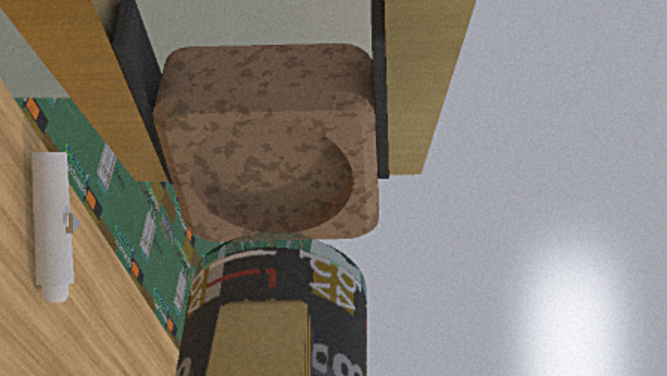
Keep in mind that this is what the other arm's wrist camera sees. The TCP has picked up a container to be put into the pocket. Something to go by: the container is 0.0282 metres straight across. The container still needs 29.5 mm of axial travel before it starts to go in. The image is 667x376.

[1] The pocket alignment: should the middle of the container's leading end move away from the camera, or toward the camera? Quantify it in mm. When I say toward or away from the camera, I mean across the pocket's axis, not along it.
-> away, 7 mm
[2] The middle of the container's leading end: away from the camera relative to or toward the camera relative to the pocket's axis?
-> toward
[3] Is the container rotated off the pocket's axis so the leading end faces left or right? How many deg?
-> 0°
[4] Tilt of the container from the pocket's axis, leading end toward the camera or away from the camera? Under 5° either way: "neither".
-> neither
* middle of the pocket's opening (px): (271, 180)
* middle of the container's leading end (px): (280, 281)
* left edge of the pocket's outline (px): (188, 172)
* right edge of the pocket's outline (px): (352, 188)
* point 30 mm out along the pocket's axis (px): (259, 307)
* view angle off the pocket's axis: 46°
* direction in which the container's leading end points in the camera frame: [-0.02, -0.76, 0.65]
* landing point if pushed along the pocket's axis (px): (290, 155)
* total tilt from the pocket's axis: 1°
